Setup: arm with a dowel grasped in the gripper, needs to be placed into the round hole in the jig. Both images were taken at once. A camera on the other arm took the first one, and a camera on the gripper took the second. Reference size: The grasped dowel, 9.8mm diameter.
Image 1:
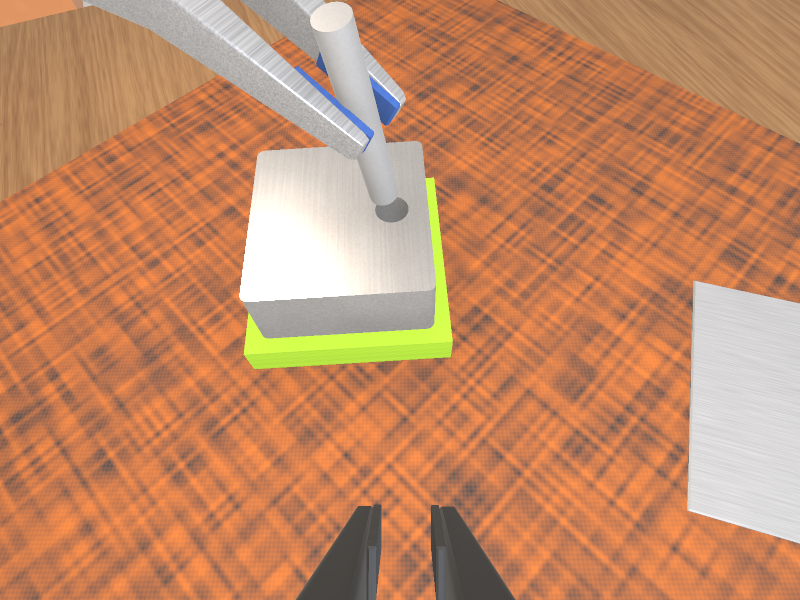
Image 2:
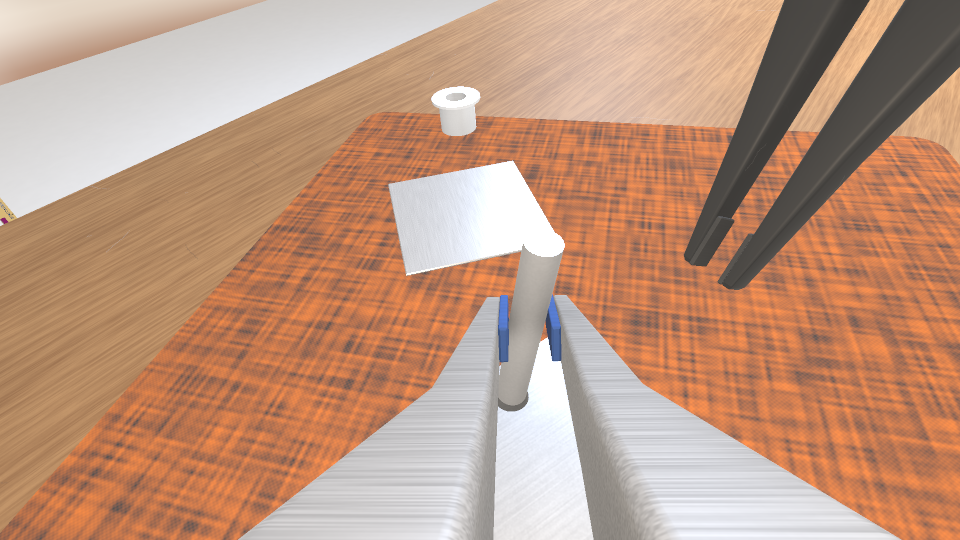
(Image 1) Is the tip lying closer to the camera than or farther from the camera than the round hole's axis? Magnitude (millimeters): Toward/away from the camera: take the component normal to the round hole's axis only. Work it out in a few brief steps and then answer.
Image 1: tip at (383, 193), round hole at (391, 209)
Image 2: tip at (511, 391), round hole at (511, 396)
Let g be the gap along the axis, d the offset away from image 1's camera, and s the offset to the right in image 1
s ≈ -2.3 mm
In image 1 it looks 5.4 mm out along the axis: 0.65 g + 0.76 d + 0.01 s = 5.4
In image 2 it looks 1.4 mm out along the axis: 0.56 g - 0.48 d + 0.68 s = 1.4
Solving: g = 6.6 mm, d = 1.5 mm
So: farther, 1.5 mm
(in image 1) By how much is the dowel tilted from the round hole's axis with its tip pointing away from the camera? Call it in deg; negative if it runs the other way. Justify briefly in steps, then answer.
If it were straight, the dowel would be seen about 42° from end-on
It's seen about 38° from end-on
Its back end leans 42 - 38 = 4° closer to the camera, so its tip points farther from the camera
So: 4
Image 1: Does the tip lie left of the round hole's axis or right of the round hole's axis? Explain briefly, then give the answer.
Tip at (383, 193), round hole at (391, 209)
Gap along the axis ≈ 6.6 mm
Pushed straight in, it lands at (385, 206)
Its miss has a component of 6.5 px left
Scale that way ≈ 2.88 px/mm
Offset = 6.5 / 2.88 = 2.3 mm
So: left
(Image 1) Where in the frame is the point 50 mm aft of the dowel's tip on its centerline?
(348, 72)
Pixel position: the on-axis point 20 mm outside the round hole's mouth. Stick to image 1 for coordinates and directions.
(388, 167)
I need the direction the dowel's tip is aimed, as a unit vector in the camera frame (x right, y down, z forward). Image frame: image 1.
[0.15, 0.41, 0.90]
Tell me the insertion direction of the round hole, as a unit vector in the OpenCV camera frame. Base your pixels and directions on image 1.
[0.04, 0.50, 0.86]
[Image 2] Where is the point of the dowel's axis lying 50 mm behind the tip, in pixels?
(534, 287)
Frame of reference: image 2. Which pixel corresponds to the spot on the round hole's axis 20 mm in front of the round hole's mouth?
(509, 359)
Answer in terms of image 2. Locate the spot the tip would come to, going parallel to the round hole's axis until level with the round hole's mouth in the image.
(512, 403)
